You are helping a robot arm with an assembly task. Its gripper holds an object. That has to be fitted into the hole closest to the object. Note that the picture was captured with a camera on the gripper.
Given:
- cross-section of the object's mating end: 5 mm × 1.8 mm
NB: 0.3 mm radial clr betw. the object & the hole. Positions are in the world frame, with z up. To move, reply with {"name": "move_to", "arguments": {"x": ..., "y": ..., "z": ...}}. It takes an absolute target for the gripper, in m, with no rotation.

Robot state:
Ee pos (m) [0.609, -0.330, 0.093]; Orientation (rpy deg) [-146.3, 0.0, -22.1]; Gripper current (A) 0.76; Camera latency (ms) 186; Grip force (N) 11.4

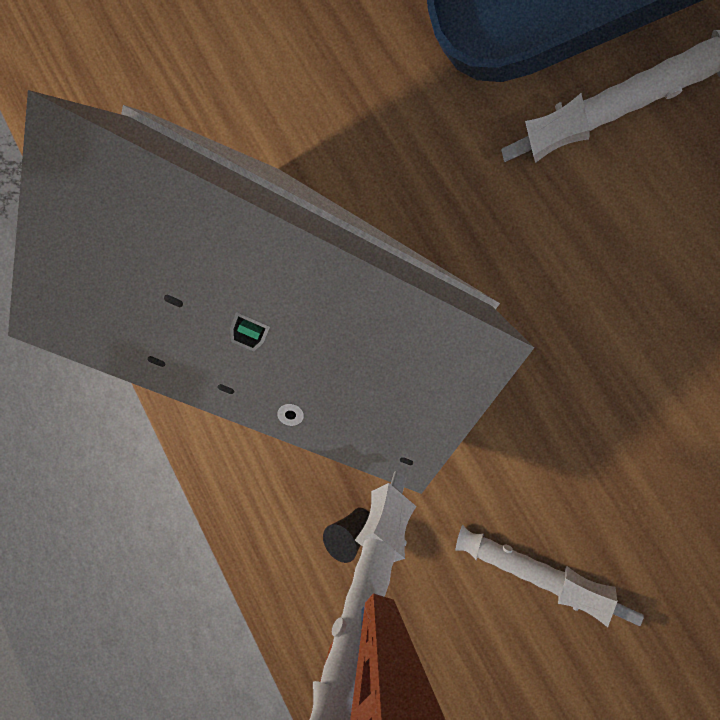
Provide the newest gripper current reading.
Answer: 0.76 A

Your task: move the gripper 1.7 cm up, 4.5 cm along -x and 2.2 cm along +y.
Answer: {"name": "move_to", "arguments": {"x": 0.564, "y": -0.308, "z": 0.110}}
